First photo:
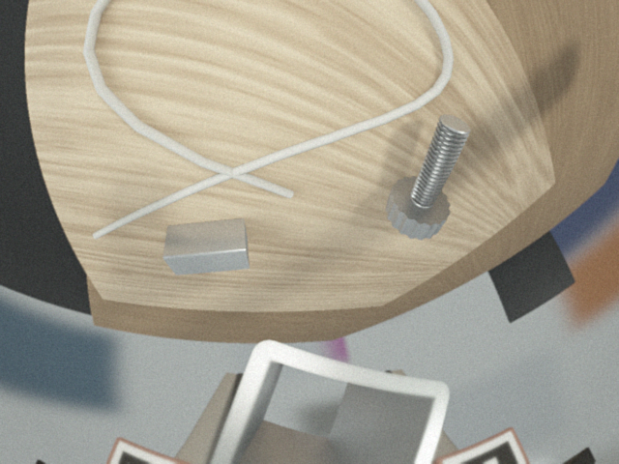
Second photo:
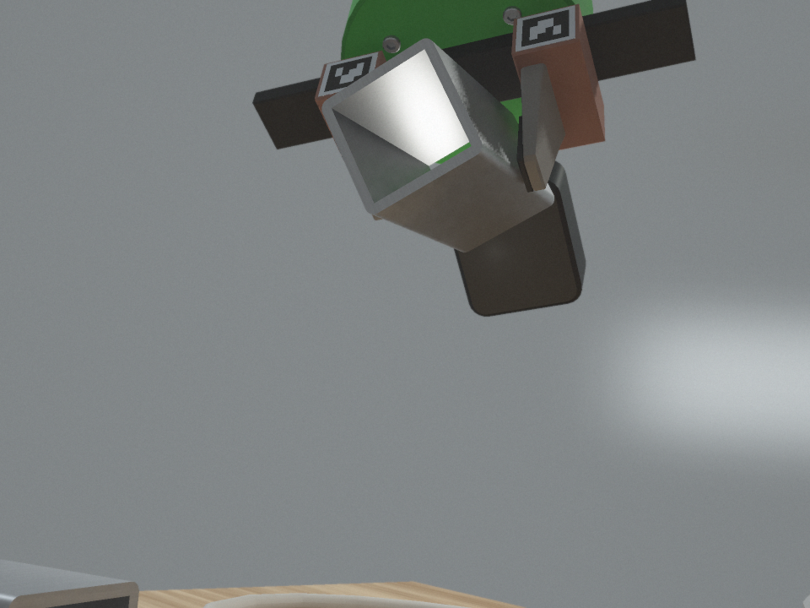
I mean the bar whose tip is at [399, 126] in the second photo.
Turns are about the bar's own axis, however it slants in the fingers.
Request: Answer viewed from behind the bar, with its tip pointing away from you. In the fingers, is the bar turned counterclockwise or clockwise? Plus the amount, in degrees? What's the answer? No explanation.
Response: Clockwise, 18.5°
